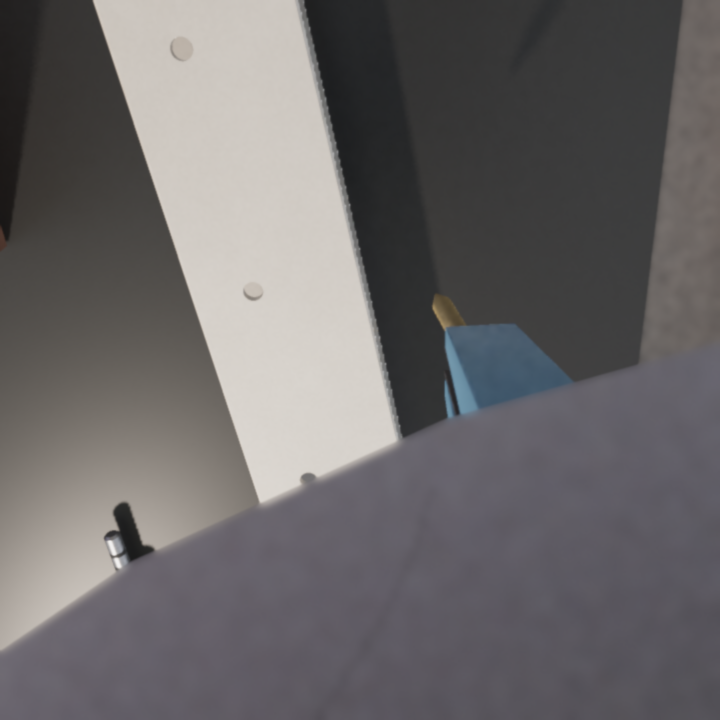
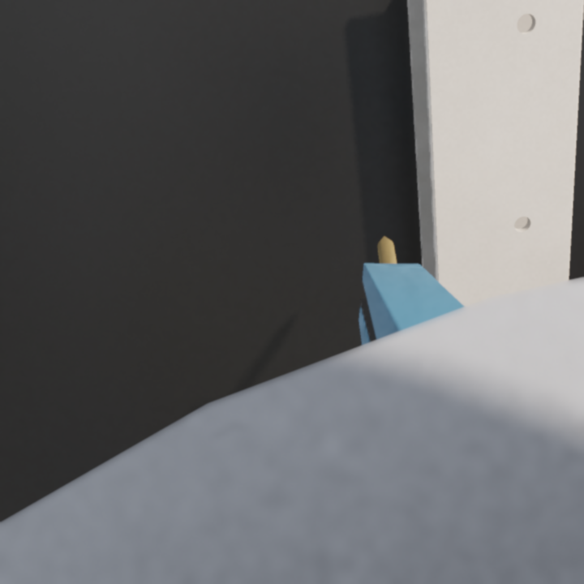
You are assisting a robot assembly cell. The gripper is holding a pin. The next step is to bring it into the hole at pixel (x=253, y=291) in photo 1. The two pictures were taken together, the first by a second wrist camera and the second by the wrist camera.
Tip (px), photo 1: [436, 294]
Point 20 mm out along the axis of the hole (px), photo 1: [240, 342]
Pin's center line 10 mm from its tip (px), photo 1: [450, 319]
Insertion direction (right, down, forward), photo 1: [-0.03, -0.44, 0.90]
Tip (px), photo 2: [384, 237]
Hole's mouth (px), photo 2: [522, 224]
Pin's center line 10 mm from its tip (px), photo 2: [387, 257]
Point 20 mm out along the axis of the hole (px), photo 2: [561, 263]
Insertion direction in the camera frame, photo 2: [-0.03, -0.44, 0.90]
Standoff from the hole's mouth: 7 mm
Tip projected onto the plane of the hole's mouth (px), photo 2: [378, 224]
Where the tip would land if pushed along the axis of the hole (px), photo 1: [431, 278]
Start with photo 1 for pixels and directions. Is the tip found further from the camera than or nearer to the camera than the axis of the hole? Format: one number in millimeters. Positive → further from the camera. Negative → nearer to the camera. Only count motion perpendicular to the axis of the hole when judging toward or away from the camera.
-2
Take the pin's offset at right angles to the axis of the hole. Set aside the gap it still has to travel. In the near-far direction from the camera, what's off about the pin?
It's too near the camera.
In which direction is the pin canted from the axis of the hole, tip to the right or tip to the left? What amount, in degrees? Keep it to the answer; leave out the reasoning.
Left, 6°
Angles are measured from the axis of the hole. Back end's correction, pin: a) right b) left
b
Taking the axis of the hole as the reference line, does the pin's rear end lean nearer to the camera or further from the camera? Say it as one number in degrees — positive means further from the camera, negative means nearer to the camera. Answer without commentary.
0
